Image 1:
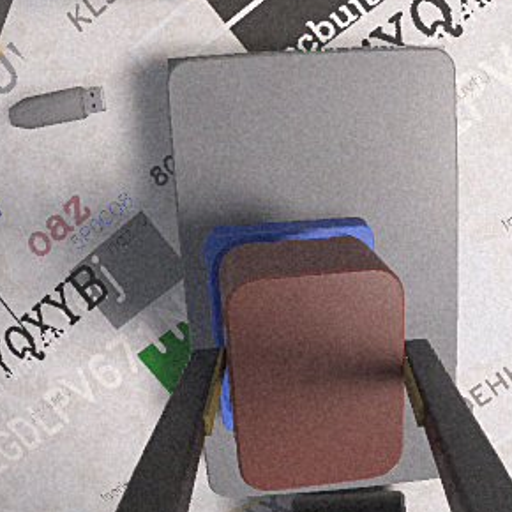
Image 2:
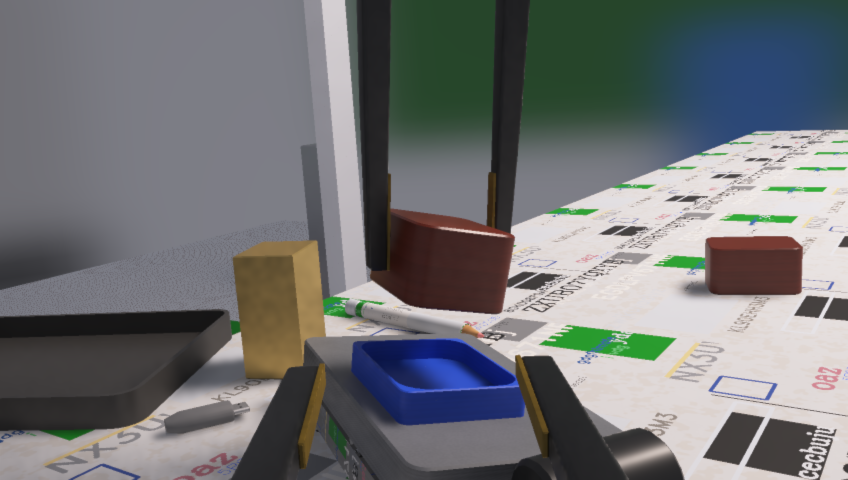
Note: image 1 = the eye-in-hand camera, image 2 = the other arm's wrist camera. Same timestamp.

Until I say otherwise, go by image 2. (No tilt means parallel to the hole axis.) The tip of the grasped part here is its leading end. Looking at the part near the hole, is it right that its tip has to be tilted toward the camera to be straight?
No

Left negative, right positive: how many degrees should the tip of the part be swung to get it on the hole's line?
4.8°

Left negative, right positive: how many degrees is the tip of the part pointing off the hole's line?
-4.8°

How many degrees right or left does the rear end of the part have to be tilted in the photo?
4.8° left.

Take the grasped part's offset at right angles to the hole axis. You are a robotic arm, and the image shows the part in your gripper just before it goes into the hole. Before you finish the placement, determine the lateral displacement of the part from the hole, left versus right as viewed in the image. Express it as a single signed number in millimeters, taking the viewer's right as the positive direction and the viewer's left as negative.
-3 mm

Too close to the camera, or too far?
Too far.

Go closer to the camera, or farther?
Closer.
